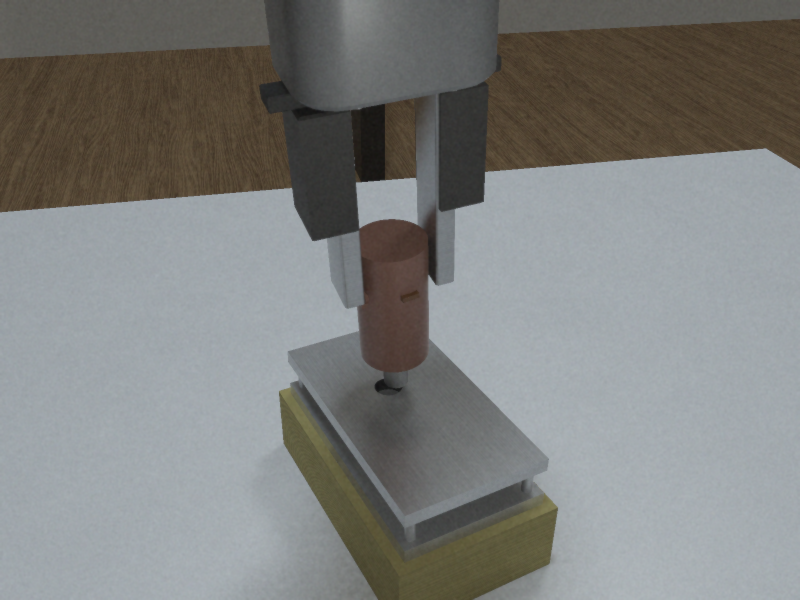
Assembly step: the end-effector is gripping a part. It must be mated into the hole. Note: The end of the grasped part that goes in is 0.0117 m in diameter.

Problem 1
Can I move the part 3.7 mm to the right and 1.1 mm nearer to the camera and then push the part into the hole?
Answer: Not yet. That move goes the wrong way. Swing the part's rear end 2° to the right and 7° further from the camera, pivoting on its tip. Move the part 3.7 mm to the left and 1.1 mm nearer to the camera. Then guide it straight in.
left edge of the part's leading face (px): [384, 380]
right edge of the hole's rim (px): [402, 386]
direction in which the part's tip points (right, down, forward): [0.03, 0.78, 0.62]
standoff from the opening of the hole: 3.1 mm
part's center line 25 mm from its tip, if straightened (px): [396, 336]
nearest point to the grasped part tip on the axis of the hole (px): [388, 381]
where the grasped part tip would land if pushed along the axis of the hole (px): [396, 385]
